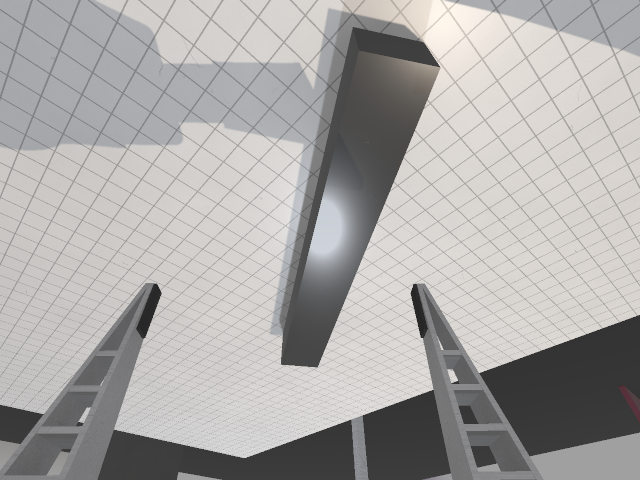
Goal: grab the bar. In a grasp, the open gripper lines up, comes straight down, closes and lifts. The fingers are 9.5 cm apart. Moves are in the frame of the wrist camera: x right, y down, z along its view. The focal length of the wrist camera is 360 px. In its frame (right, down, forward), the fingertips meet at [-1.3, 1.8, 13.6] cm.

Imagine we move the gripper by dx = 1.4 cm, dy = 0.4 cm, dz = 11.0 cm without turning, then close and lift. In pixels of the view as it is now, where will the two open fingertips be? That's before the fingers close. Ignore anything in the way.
[251, 272] and [390, 272]

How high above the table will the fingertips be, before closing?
0.8 cm

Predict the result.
It's held firmly, and lifts cleanly.

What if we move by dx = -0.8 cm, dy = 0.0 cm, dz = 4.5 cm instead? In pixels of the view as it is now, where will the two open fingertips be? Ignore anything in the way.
[183, 276] and [372, 276]

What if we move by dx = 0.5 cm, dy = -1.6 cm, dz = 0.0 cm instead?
[173, 244] and [425, 245]
